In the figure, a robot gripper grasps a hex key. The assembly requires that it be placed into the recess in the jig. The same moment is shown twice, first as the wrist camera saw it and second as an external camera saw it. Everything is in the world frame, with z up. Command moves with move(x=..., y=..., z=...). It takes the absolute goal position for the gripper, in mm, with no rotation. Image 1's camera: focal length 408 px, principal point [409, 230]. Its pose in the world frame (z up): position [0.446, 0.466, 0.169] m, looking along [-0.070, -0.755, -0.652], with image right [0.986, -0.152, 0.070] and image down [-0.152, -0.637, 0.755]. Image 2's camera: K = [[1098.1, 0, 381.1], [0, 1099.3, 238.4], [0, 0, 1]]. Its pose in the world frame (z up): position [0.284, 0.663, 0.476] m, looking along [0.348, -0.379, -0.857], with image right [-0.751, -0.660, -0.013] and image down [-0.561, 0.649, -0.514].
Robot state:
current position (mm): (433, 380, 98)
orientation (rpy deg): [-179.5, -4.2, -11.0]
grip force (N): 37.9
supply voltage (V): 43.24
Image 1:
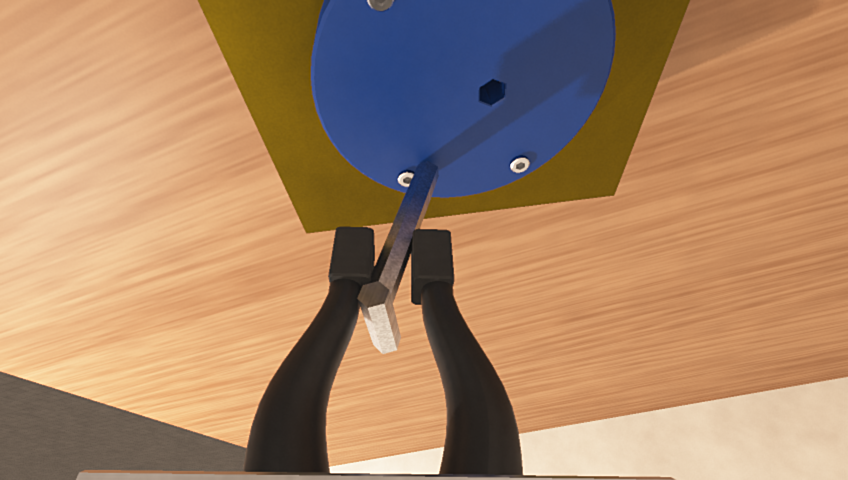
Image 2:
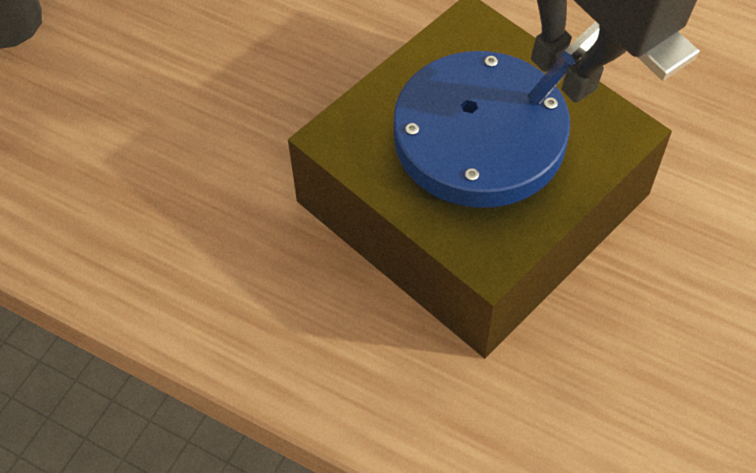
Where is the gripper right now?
(433, 380, 98)
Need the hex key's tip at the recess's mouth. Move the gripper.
move(x=454, y=403, z=97)
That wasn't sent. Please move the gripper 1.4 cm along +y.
move(x=433, y=394, z=98)
